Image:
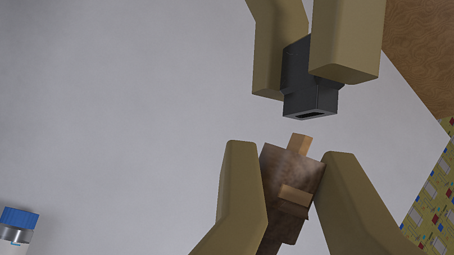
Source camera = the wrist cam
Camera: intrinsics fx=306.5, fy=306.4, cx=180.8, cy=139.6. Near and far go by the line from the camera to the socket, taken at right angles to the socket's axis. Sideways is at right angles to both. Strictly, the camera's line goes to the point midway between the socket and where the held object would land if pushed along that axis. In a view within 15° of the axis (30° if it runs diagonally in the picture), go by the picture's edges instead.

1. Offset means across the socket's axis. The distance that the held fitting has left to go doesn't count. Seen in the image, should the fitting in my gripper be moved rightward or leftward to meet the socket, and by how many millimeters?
Rightward, 1.4 mm
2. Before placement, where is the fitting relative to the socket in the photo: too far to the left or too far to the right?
It's too far to the left.
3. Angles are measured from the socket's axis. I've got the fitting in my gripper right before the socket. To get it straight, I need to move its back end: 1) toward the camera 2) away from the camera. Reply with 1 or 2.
1
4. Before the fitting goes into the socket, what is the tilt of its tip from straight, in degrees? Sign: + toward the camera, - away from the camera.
+5°
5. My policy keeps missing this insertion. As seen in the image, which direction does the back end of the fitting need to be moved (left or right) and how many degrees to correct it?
Right, 17 degrees
